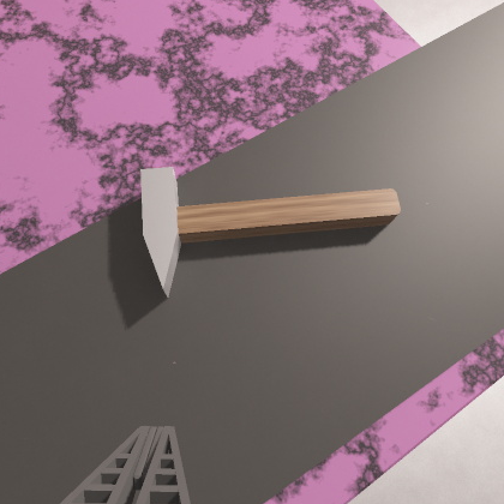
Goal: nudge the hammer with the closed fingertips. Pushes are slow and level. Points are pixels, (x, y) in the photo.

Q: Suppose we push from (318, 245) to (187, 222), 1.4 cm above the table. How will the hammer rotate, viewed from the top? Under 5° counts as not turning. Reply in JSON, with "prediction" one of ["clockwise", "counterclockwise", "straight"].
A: {"prediction": "counterclockwise"}
